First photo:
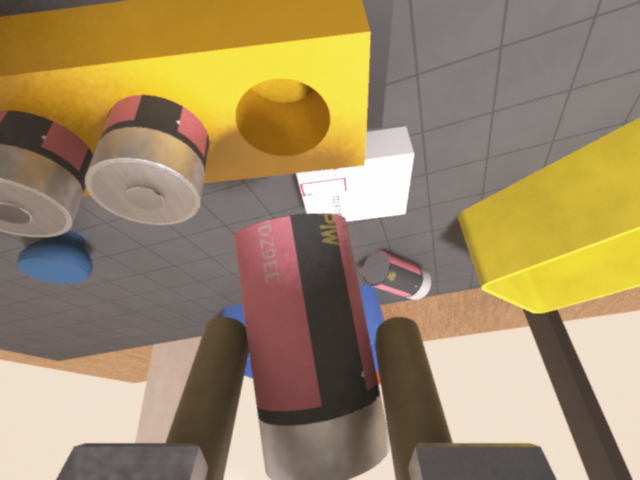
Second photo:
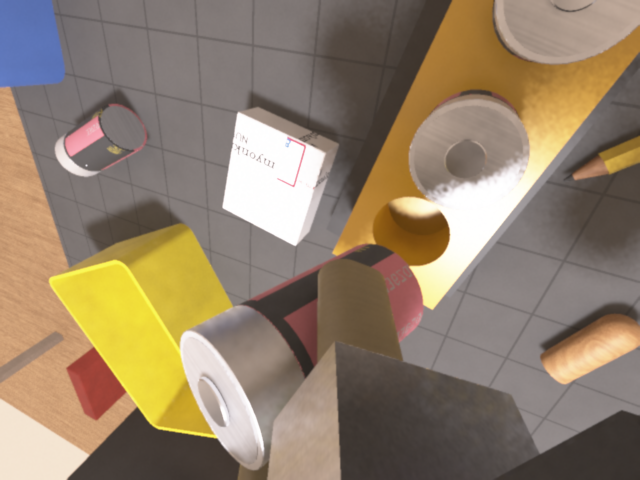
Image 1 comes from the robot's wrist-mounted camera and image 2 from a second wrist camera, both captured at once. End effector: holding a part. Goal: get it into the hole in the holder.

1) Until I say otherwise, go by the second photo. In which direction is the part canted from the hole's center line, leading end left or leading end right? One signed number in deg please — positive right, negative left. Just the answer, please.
22

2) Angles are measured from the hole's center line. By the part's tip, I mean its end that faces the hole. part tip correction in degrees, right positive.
-22

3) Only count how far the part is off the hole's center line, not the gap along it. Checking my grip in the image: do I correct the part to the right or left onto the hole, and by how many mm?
Right, 2 mm

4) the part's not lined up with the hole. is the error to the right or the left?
to the left

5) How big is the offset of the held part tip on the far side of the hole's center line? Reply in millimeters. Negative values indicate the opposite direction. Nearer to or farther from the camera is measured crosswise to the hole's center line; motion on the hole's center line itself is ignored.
1
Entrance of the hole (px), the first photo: (283, 121)
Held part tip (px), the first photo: (290, 229)
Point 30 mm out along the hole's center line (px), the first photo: (284, 187)
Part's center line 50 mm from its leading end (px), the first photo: (320, 409)
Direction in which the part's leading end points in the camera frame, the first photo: [-0.17, -0.97, 0.18]
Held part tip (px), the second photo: (379, 289)
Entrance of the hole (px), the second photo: (409, 233)
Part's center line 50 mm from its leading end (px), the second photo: (257, 372)
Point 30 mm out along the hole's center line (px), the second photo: (395, 268)
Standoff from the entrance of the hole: 44 mm
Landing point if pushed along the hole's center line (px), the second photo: (403, 233)
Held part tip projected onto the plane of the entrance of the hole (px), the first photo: (288, 126)
